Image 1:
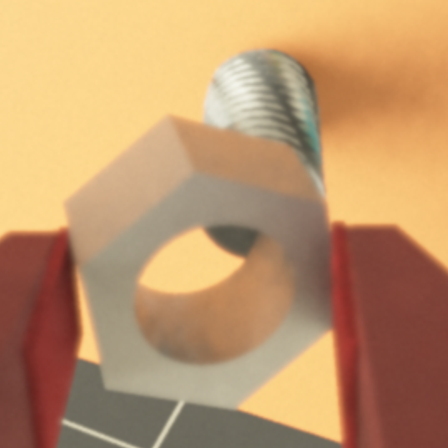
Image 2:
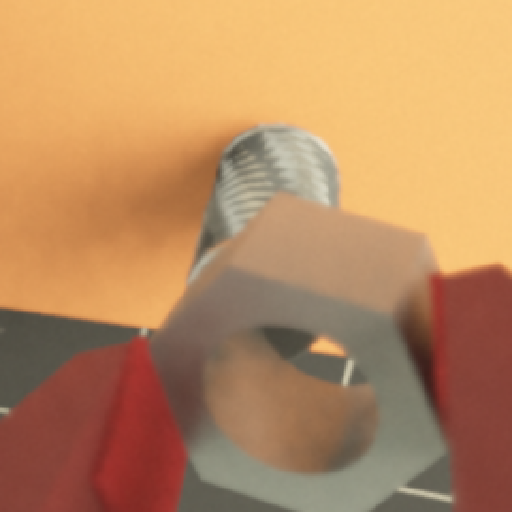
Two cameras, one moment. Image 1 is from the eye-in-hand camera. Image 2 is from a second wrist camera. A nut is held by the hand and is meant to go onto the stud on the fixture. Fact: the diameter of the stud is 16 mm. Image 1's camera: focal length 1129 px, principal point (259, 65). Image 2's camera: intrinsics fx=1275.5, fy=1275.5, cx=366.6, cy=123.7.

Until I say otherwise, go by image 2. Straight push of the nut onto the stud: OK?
No. Tilt the nut's rear end 15 degrees right and 6 degrees towards the camera, pivoting on its leading end. Shift the nut 7.7 mm left and 2.6 mm away from the camera. Then push it straight on.

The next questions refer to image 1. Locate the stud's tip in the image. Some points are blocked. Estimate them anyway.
(260, 207)

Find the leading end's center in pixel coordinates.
(188, 228)

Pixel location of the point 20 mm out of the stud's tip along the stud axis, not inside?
(259, 309)

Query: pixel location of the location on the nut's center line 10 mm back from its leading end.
(208, 277)

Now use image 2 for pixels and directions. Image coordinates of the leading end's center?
(333, 317)

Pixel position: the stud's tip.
(258, 305)

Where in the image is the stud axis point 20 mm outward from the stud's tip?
(240, 422)

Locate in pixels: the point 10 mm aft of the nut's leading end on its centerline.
(302, 378)

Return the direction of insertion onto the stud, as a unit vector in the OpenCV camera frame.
[0.01, -0.39, 0.92]

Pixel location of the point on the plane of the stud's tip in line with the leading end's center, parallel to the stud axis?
(335, 291)

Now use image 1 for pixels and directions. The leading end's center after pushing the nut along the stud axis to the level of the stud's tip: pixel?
(190, 206)
